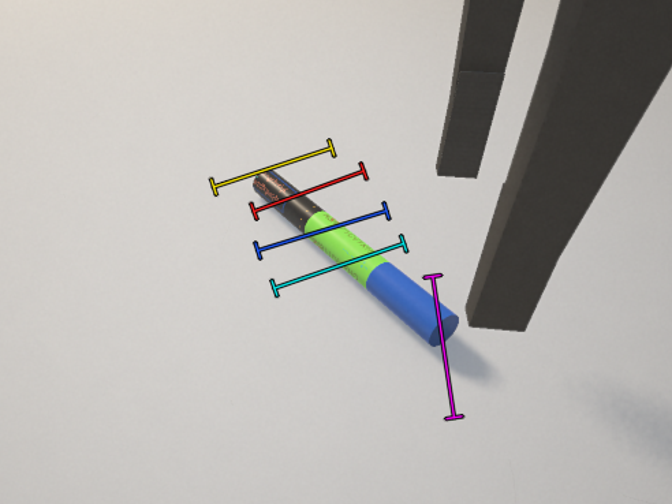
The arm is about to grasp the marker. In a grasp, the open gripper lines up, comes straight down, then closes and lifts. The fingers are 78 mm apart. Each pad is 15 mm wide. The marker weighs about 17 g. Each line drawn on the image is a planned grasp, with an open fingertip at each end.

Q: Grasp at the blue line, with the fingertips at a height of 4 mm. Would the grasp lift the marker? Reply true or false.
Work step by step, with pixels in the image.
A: Open fingertips: (257, 250) and (386, 210)
Way in: clear.
The fingers overlap it by 12 mm from their tips.
Width at the pads: 15 mm
Once gripped, the pads press on it head-on.
Weight: about 17 g
Center of mass: (340, 244), 19 mm horizontally from the middle of where it's gripped
The pads can hold that.
Answer: true
